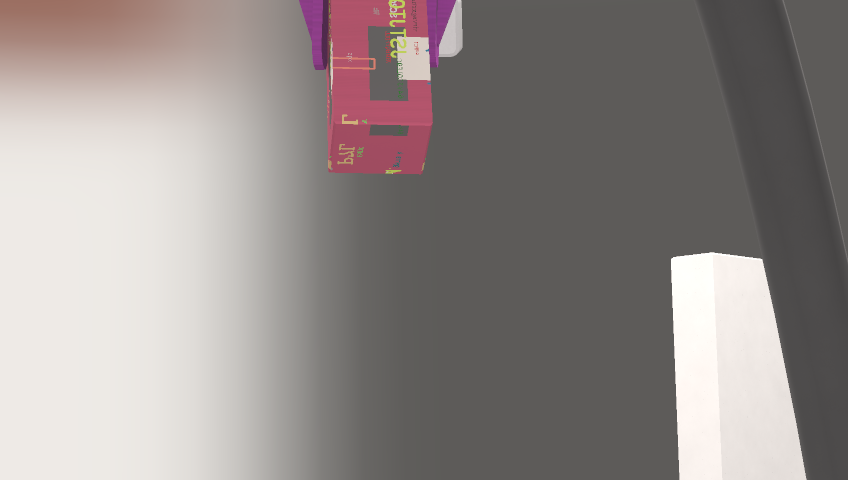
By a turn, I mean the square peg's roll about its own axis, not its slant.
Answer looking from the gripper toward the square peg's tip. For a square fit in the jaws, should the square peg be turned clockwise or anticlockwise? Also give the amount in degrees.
11.1 degrees clockwise
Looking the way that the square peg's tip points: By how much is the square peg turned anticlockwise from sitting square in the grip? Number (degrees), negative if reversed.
+11.1
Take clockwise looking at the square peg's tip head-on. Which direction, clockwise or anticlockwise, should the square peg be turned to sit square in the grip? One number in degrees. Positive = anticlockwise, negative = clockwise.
+11.1
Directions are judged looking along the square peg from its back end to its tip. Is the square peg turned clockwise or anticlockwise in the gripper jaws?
Anticlockwise
